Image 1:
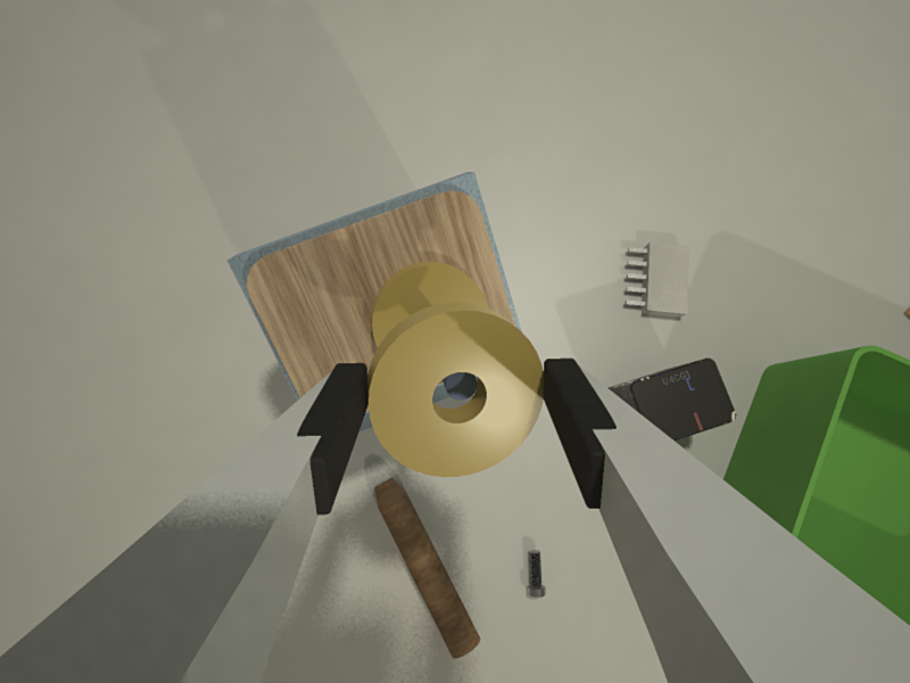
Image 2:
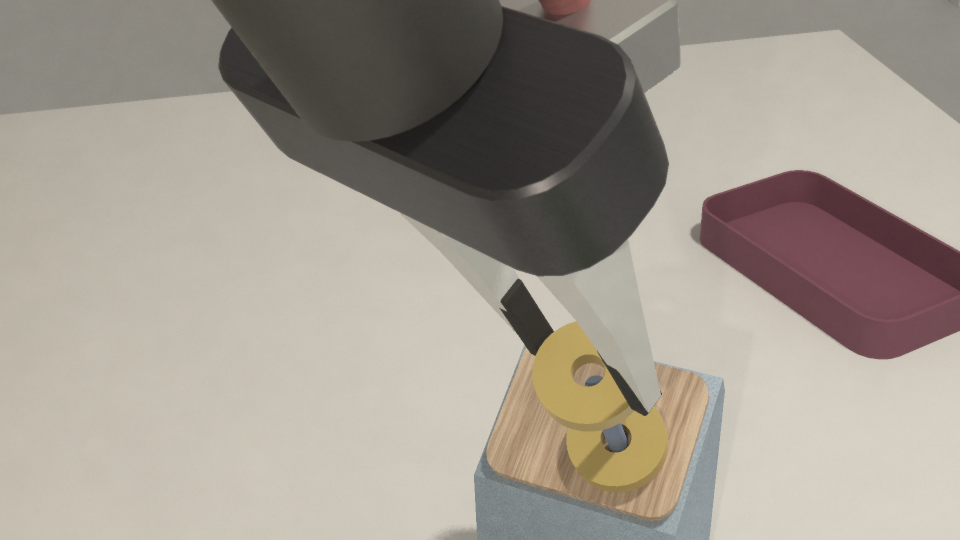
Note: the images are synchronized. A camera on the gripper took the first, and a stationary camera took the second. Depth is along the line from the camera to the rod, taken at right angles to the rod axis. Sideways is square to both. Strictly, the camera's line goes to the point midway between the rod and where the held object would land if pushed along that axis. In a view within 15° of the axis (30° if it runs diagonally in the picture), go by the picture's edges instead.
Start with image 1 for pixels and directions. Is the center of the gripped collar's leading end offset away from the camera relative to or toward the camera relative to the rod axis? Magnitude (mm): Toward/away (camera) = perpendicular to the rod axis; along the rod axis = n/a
toward, 2 mm
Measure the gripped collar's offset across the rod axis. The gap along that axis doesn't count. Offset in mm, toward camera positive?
2 mm
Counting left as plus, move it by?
-2 mm
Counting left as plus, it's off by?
2 mm
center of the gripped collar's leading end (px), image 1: (452,384)
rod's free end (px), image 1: (461,385)
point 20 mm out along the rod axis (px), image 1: (480,423)
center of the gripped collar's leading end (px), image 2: (590,379)
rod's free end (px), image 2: (595,385)
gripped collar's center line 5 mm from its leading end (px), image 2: (589,373)
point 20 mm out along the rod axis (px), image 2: (586,362)
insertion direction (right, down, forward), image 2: [0.24, 0.49, 0.84]
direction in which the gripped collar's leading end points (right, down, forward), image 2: [0.21, 0.47, 0.86]
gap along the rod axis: 1 mm
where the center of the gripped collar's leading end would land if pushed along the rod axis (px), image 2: (591,380)
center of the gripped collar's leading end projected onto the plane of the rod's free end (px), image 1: (451,383)
